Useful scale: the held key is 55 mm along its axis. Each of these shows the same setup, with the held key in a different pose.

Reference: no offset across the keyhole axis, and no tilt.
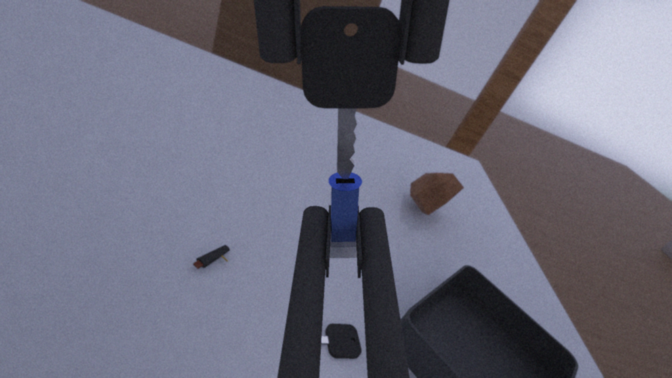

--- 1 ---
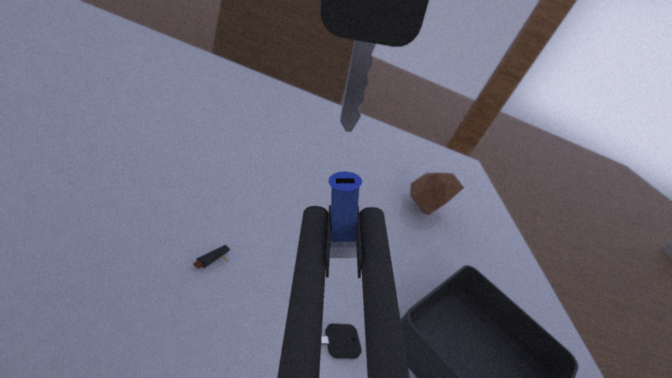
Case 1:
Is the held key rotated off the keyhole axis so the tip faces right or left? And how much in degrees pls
left, 9°
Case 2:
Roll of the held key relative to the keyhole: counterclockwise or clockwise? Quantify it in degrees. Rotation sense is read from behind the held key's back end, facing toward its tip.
0°
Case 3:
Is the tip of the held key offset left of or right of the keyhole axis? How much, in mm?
right, 0.3 mm
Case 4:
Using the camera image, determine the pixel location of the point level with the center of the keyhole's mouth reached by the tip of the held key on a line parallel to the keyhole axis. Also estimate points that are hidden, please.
x=345, y=184

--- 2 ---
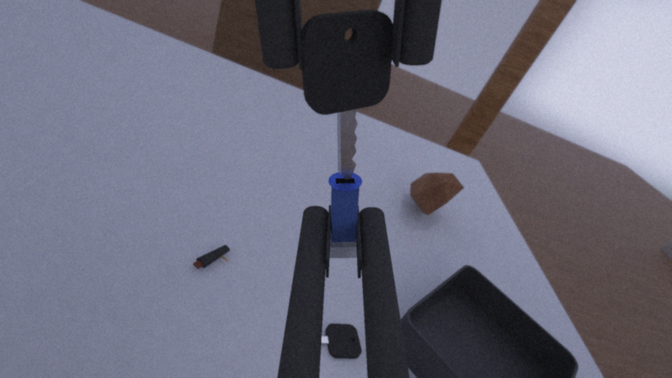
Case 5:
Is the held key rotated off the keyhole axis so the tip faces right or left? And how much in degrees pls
right, 2°
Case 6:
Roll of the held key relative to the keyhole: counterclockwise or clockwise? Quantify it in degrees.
counterclockwise, 21°
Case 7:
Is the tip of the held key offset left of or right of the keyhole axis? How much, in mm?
right, 0.6 mm
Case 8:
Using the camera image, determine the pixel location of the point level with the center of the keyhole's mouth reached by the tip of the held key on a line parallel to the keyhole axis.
x=347, y=177

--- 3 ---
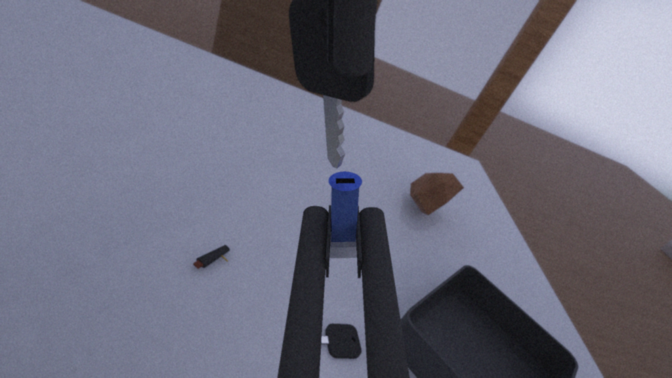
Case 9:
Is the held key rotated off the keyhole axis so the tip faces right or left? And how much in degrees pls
right, 3°
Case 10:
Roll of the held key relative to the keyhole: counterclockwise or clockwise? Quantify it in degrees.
clockwise, 39°
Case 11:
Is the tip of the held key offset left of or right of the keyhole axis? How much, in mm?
left, 3.1 mm
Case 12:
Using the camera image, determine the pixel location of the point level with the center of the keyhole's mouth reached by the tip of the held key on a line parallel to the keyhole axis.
x=336, y=175

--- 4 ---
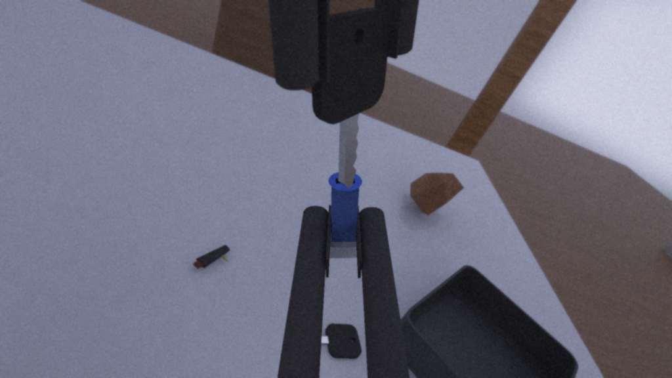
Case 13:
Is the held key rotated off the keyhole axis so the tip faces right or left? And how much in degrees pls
0°
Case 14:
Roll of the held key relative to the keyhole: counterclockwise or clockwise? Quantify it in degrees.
counterclockwise, 45°
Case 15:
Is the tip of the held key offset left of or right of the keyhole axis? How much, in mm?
right, 0.8 mm
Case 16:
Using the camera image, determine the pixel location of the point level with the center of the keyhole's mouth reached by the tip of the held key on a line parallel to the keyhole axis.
x=347, y=189

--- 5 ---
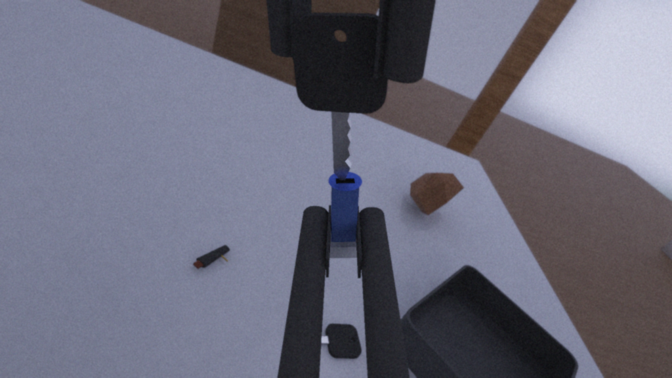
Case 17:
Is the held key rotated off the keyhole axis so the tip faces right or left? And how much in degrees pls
right, 2°
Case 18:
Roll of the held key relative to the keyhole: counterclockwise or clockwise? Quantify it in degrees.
clockwise, 13°
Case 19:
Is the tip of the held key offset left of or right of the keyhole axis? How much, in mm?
left, 0.8 mm
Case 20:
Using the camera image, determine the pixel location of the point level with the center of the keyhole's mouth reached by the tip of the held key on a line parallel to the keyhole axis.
x=343, y=178

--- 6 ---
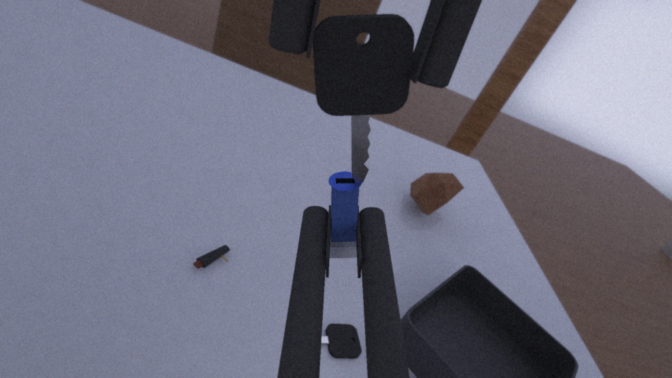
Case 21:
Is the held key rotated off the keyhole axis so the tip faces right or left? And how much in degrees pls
right, 2°
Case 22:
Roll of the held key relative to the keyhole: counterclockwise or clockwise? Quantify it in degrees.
0°
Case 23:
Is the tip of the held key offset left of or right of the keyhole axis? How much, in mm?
right, 5.3 mm
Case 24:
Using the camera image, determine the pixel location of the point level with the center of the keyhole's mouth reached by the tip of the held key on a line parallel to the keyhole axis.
x=360, y=181

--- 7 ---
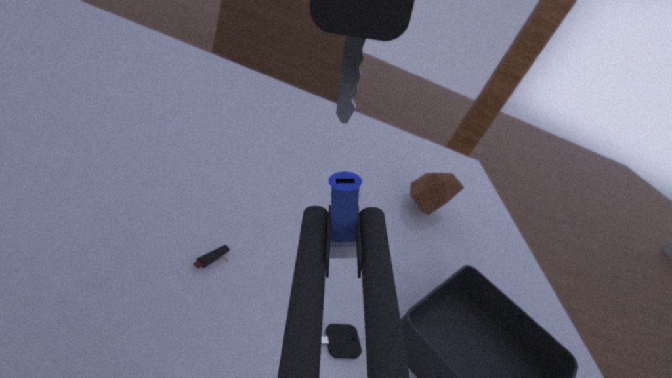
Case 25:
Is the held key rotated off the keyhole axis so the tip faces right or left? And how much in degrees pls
left, 6°
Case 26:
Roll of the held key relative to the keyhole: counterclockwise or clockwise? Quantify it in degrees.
clockwise, 8°
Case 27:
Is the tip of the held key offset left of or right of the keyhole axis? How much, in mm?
left, 1.0 mm
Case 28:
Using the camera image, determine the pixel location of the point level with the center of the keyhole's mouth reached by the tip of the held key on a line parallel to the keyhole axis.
x=342, y=175
